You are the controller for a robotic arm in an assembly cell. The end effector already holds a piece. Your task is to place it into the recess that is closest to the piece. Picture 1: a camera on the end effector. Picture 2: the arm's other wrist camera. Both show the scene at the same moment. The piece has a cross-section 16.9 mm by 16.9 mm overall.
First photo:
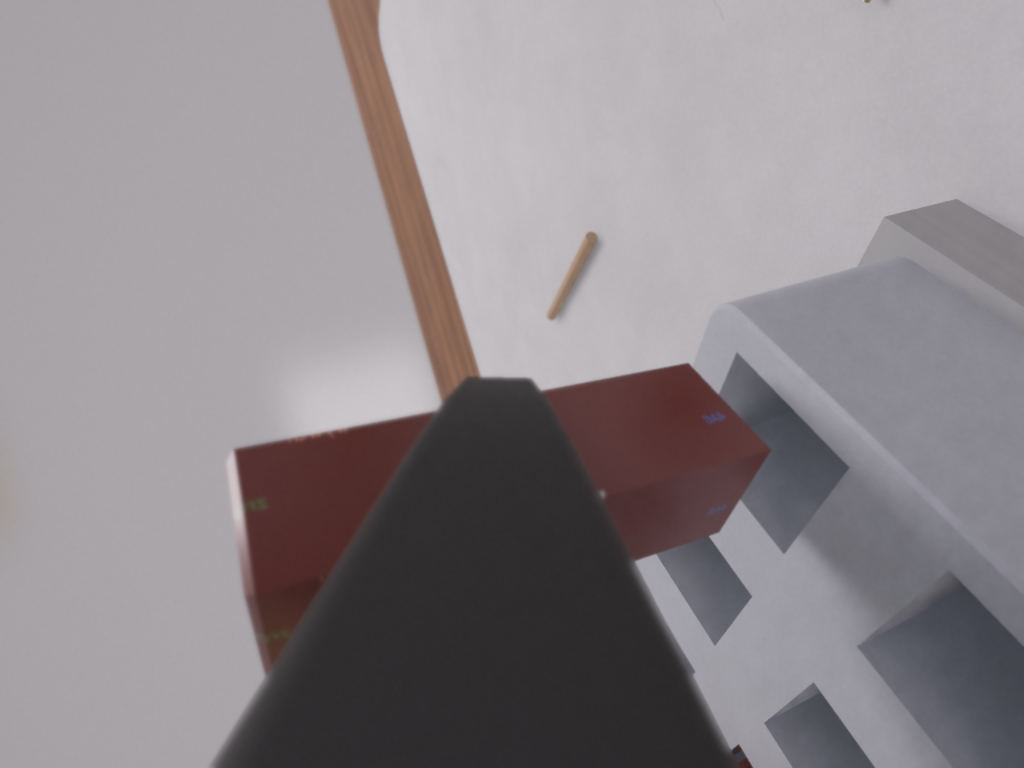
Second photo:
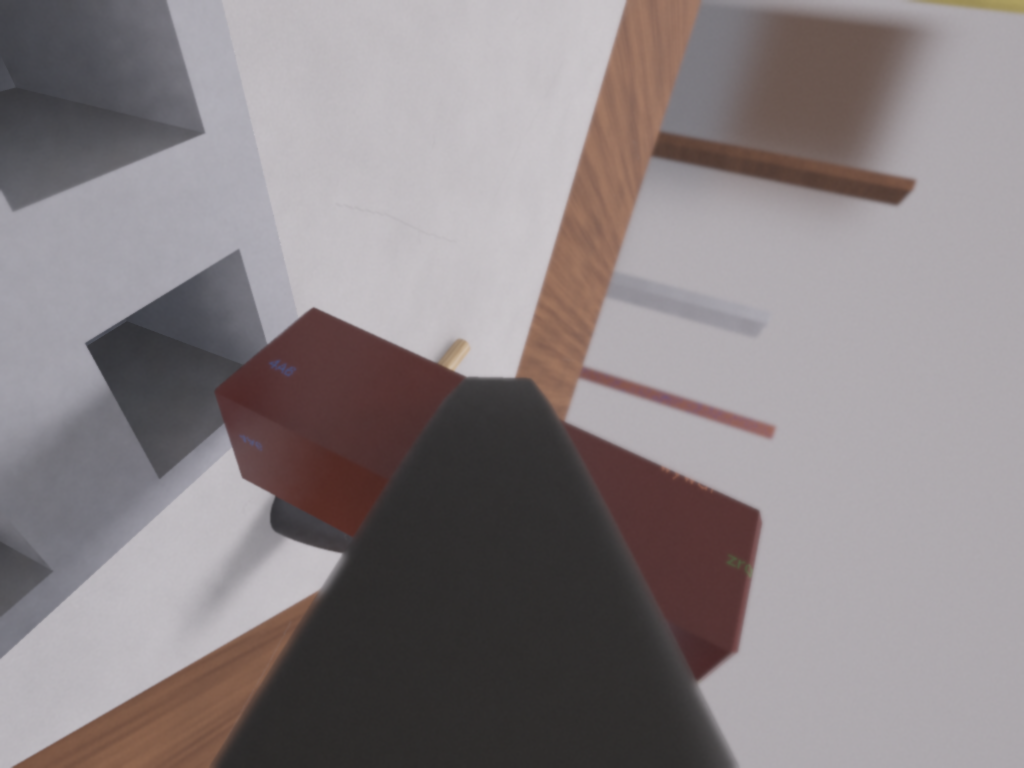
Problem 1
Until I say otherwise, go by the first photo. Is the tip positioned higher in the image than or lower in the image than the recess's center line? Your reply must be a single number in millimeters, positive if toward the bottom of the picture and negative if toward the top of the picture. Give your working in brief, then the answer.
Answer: Tip at [708, 446], recess at [760, 454]
Gap along the axis ≈ 8.5 mm
Pushed straight in, it lands at [756, 428]
Its miss has a component of 25.4 px toward the top of the picture
Scale that way ≈ 7.17 px/mm
Offset = 25.4 / 7.17 = 3.5 mm
Answer: -3.5
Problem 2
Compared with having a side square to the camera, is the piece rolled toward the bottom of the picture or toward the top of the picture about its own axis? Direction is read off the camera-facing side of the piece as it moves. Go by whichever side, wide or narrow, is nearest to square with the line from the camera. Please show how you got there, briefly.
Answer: Across its tip, its midline runs from [676, 409] to [744, 487]
Square to the camera, that would run from [691, 393] to [725, 500]
So it's rolled about 34° toward the top of the picture
Answer: up
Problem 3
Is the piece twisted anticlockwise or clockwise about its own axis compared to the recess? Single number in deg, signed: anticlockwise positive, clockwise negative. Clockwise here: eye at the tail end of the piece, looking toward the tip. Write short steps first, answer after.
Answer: Across its tip, its midline runs from [676, 409] to [744, 487]
Matched to the recess, that would run from [677, 407] to [743, 489]
So it's rolled about 3° anticlockwise
Answer: 3
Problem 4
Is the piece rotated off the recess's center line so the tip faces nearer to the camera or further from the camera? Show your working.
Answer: If it were straight, the piece would be seen about 57° from end-on
It's seen about 50° from end-on
Its tail end leans 57 - 50 = 7° nearer to the camera, so its tip points further from the camera
Answer: further
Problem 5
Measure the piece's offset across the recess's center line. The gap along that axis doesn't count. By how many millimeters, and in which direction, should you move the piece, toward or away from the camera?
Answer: 1.6 mm away from the camera
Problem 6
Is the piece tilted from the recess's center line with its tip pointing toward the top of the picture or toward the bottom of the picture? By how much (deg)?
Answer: down, 4°
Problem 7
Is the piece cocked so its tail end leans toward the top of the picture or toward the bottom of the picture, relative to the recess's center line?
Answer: up
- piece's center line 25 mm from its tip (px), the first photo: [550, 488]
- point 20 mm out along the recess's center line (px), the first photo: [642, 498]
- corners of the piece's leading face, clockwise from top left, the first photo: [694, 369], [768, 448], [722, 522], [660, 444]
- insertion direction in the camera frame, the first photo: [0.92, -0.26, 0.30]
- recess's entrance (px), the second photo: [199, 363]
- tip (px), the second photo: [272, 390]
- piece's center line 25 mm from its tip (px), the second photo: [443, 475]
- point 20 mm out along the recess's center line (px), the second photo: [331, 414]
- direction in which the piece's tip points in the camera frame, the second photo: [-0.90, -0.40, 0.19]
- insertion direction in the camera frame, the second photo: [-0.91, -0.30, 0.28]
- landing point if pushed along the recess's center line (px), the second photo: [220, 370]
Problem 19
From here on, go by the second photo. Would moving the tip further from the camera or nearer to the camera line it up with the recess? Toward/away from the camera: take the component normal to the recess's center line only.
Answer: nearer
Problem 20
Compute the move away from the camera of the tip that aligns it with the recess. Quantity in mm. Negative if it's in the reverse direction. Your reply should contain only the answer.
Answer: -3.9
